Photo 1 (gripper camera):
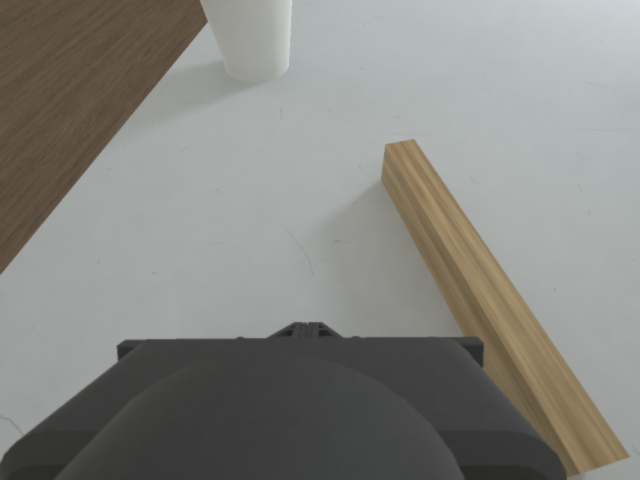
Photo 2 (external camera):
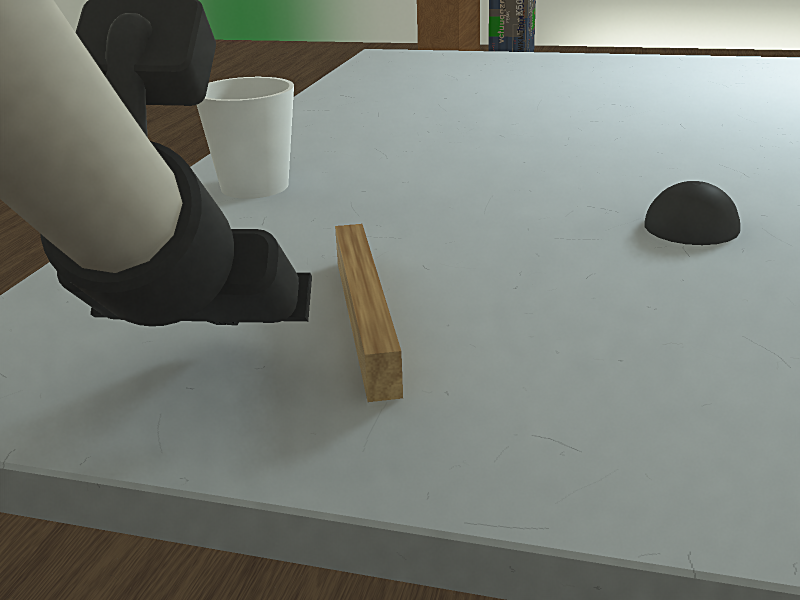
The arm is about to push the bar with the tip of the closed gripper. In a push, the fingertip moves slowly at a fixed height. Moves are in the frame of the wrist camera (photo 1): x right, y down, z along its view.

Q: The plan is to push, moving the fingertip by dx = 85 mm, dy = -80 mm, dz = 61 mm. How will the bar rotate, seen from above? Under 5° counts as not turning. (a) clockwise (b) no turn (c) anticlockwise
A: a

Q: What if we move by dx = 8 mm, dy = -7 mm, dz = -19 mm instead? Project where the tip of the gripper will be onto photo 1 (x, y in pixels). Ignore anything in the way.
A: (327, 319)

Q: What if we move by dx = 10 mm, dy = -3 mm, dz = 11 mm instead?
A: (330, 315)

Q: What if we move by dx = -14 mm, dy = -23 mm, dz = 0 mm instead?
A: (274, 271)

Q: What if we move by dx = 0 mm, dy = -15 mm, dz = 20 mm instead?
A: (309, 285)
